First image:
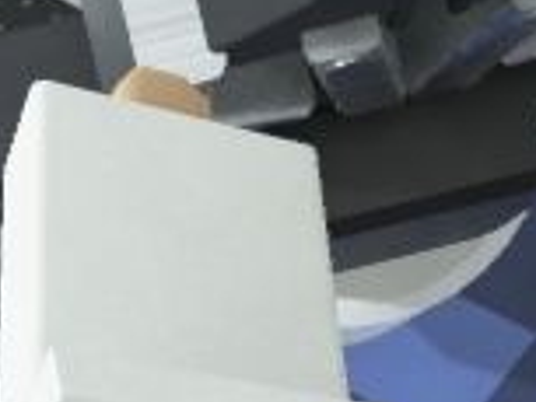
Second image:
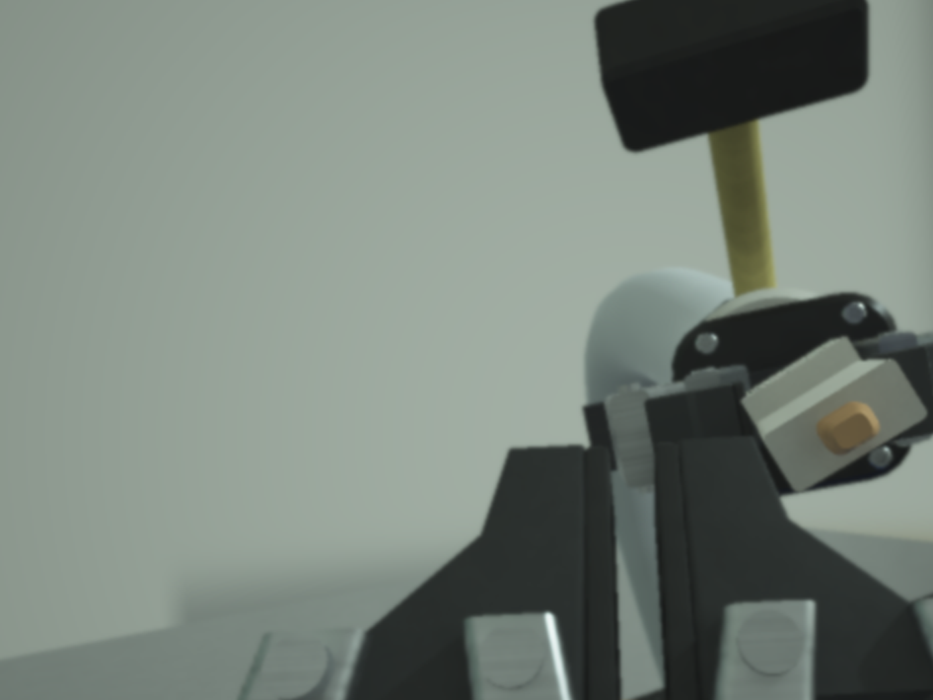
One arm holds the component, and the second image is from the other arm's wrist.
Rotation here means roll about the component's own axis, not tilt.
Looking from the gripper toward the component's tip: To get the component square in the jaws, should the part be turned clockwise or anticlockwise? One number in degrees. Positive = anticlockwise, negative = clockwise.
21
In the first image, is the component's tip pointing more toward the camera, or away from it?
away
